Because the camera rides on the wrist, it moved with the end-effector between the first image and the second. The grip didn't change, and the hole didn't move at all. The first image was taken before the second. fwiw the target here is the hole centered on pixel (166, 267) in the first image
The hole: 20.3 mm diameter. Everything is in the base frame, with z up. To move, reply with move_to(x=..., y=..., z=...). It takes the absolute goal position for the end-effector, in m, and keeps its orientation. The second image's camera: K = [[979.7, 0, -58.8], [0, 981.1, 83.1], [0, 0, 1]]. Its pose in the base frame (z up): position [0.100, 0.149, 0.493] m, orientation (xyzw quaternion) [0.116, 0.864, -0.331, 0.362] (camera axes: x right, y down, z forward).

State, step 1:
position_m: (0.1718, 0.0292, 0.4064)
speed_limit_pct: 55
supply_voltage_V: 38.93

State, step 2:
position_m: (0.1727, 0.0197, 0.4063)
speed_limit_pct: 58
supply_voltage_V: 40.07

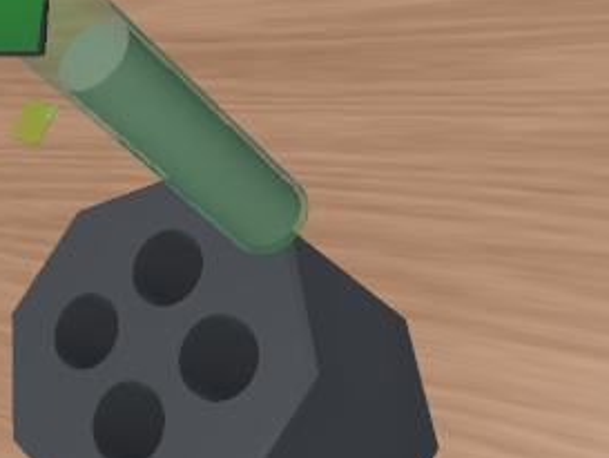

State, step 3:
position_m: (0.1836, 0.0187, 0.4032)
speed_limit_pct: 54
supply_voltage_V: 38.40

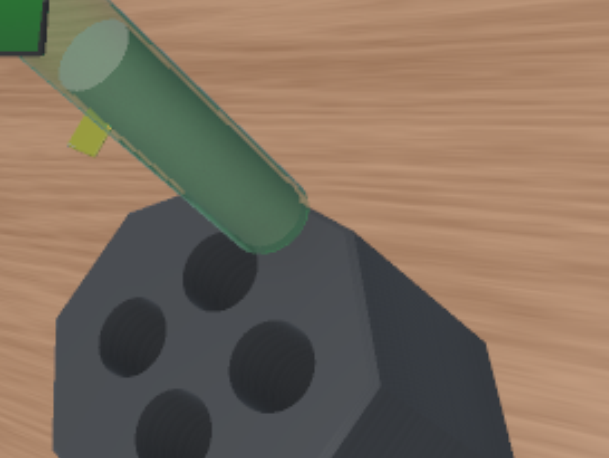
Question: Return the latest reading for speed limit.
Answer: 54%
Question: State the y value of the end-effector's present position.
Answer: 0.0187
